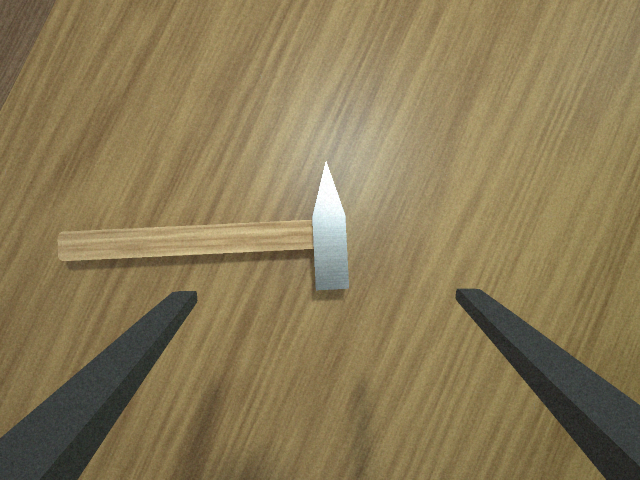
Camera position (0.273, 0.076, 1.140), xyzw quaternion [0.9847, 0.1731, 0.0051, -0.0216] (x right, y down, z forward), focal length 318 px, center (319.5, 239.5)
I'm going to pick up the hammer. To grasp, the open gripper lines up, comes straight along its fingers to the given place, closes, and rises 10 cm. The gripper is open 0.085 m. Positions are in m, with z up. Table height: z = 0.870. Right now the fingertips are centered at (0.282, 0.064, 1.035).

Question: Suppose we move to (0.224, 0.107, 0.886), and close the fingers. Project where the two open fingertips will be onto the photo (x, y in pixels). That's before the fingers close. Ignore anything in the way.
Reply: (217, 195) and (323, 194)

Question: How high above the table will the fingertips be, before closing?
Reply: 0.016 m

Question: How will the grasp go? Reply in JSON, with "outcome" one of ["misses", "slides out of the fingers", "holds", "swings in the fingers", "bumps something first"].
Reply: {"outcome": "bumps something first"}

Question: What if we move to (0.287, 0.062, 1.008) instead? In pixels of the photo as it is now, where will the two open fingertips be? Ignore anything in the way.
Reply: (232, 297) and (437, 295)

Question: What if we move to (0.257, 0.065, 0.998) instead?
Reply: (174, 264) and (367, 263)
